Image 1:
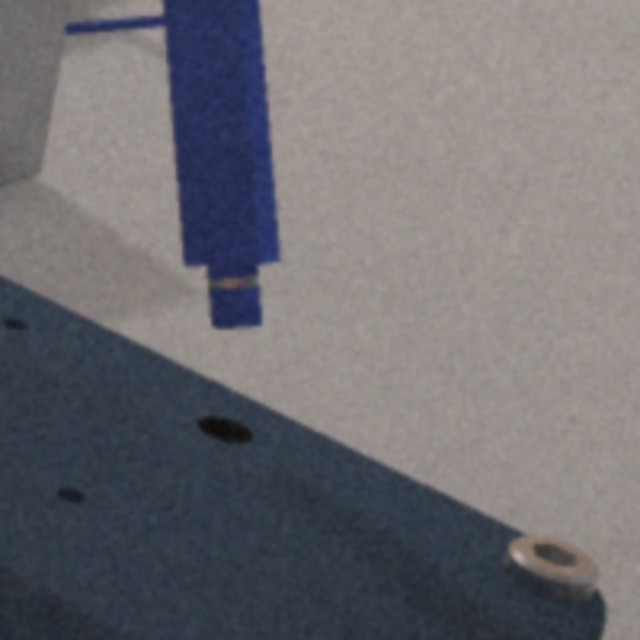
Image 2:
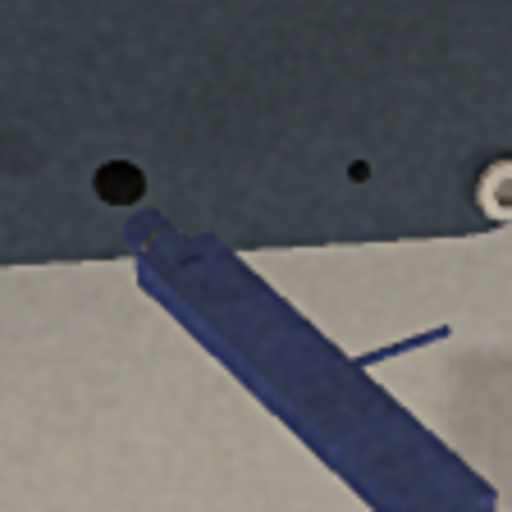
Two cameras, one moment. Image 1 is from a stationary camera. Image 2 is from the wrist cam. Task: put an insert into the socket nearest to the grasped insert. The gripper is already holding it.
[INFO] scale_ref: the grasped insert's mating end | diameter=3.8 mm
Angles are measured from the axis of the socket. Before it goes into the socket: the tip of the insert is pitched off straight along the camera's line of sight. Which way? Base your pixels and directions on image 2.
Toward the lens

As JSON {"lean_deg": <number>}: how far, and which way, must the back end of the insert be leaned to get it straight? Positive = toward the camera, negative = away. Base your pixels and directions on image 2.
{"lean_deg": 7}

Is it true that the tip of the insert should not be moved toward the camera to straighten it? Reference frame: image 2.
Yes

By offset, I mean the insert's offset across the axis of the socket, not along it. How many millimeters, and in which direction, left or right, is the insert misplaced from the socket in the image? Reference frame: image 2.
1.0 mm, right

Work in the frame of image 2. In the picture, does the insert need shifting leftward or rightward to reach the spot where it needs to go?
It needs shifting leftward.

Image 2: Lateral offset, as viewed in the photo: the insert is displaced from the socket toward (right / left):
Right

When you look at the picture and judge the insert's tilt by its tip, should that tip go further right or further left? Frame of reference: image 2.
The tip should go further right.
